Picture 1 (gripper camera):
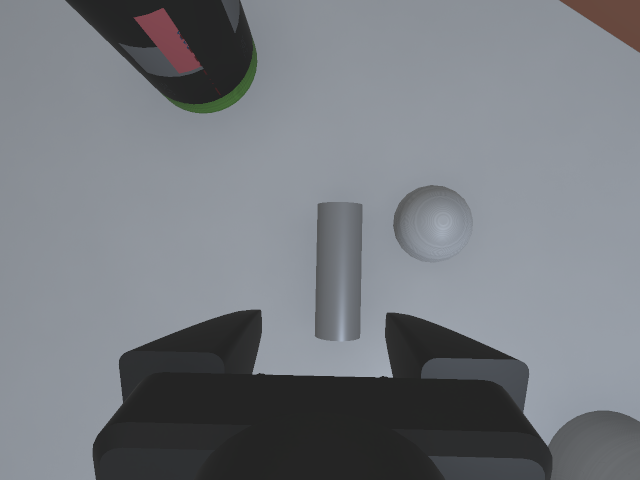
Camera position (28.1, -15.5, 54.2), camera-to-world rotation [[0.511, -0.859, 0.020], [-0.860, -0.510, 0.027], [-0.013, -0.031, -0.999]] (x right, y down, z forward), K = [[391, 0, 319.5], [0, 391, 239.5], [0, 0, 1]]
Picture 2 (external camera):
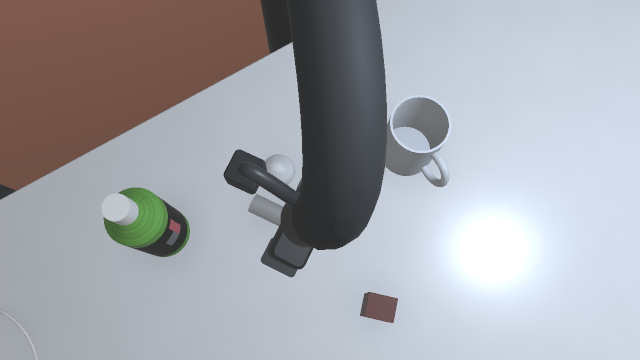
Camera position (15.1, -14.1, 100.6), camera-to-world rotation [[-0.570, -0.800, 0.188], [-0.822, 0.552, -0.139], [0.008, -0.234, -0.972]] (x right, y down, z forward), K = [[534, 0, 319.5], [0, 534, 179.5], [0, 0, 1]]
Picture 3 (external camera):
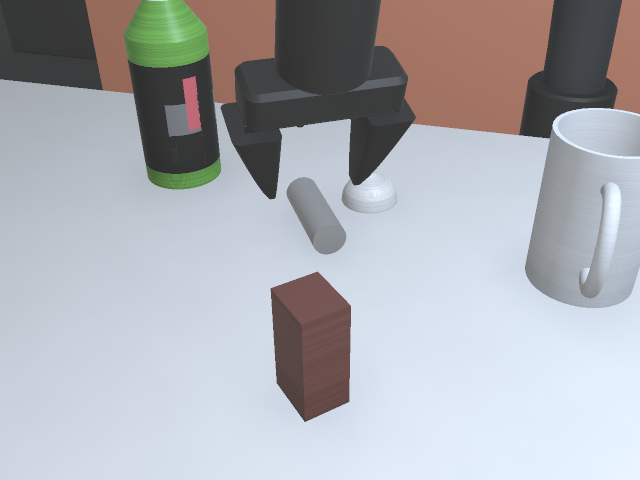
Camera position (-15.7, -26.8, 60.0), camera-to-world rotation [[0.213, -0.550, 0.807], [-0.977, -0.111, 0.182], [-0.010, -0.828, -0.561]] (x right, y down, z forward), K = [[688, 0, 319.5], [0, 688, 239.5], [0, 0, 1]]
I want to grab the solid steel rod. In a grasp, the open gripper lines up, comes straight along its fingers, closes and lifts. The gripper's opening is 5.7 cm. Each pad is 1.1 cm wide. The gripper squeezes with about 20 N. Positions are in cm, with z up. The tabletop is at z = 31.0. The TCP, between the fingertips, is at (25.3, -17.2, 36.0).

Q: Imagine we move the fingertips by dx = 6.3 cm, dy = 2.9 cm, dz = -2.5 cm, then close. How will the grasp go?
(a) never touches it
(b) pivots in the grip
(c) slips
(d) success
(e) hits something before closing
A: a

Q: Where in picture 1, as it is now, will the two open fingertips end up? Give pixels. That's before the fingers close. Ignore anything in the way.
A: (283, 182) and (390, 184)

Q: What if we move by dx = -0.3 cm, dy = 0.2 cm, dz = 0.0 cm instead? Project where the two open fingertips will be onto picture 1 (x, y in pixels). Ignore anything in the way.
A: (254, 325) and (378, 328)

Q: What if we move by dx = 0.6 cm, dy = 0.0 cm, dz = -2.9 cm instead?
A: (276, 301) and (382, 304)

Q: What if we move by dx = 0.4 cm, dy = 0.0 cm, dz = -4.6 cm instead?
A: (277, 302) and (376, 304)

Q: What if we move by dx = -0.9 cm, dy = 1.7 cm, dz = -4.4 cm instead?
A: (241, 306) and (340, 309)

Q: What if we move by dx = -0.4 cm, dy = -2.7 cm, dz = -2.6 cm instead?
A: (309, 345) and (417, 347)

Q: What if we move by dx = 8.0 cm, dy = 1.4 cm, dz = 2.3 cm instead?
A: (324, 143) and (465, 146)
